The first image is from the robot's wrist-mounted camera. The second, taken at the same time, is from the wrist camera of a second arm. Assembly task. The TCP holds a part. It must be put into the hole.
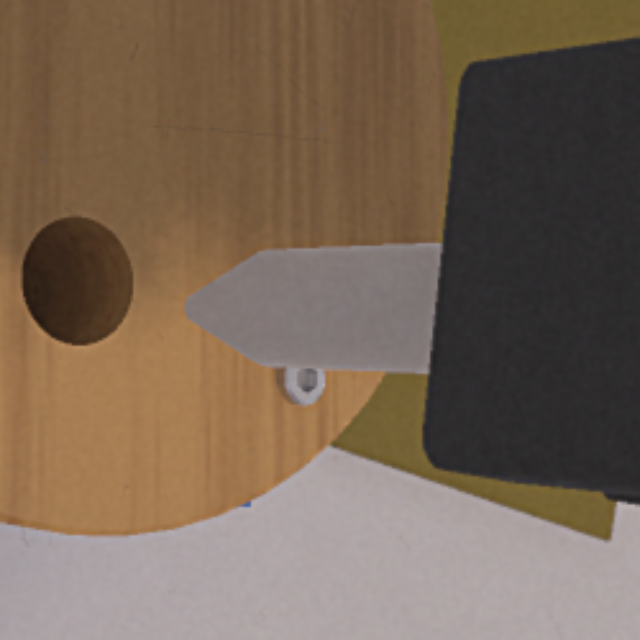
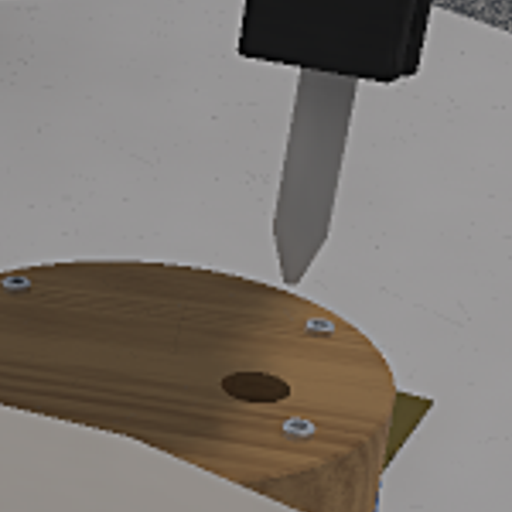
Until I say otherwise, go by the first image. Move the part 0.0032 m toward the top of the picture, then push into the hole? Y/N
No. Tilt the part's back end 4.2° toward the top of the picture and 10.6° to the near side, pivoting on its tip. Then make that move, and guide it straight in.

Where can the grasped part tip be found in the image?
(194, 308)

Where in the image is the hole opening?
(78, 281)

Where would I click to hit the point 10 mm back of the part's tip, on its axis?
(301, 308)

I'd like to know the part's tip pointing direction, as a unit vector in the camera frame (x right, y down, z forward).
[-0.72, 0.00, 0.70]

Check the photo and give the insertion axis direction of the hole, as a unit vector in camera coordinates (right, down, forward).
[-0.57, 0.05, 0.82]

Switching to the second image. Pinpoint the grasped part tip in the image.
(290, 283)

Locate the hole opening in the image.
(255, 387)

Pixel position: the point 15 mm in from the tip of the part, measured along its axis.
(310, 177)

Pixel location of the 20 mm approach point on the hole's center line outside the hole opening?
(271, 262)

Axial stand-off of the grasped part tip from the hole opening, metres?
0.0174 m

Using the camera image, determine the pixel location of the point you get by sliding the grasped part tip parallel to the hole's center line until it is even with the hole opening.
(276, 391)

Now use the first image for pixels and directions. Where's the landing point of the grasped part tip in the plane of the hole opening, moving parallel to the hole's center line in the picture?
(74, 319)
